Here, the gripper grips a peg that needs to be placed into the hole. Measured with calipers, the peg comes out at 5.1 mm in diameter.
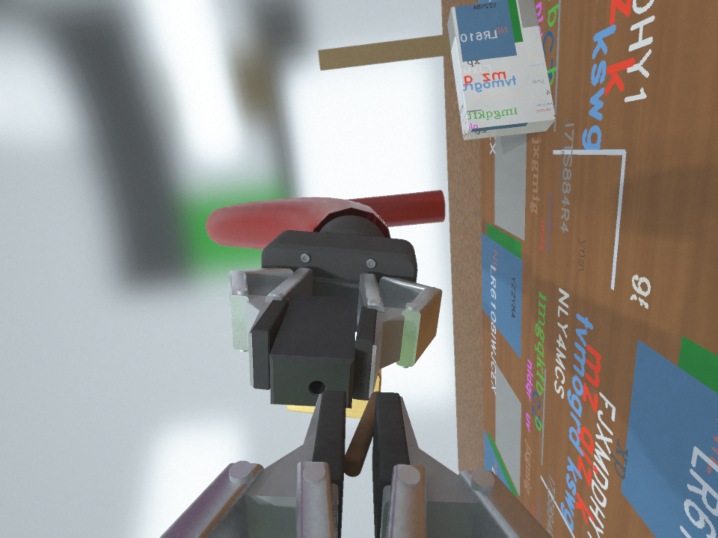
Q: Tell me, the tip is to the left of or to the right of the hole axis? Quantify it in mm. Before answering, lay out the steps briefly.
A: Tip at [378, 397], hole at [317, 388]
Gap along the axis ≈ 3.6 mm
Pushed straight in, it lands at [377, 391]
Its miss has a component of 60.4 px to the right
Scale that way ≈ 2.93 px/mm
Offset = 60.4 / 2.93 = 20.6 mm
Final answer: right, 20.6 mm

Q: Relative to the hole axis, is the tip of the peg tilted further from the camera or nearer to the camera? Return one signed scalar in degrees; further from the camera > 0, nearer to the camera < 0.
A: 10

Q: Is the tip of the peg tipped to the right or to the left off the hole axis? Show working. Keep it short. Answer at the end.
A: Tip at [378, 397]
30 mm back along its center line: [357, 451]
If it were straight, that would be at [383, 472]
The difference has a component of 27.2 px to the left
At about 3.85 px/mm, that's 27.2 / 3.85 = 7.1 mm
Its tail end leans asin(7.1 / 30) = 14° that way, so its tip points to the right
Final answer: right
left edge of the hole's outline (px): [309, 387]
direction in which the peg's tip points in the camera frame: [0.24, -0.14, 0.96]
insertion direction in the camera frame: [0.01, -0.33, 0.94]
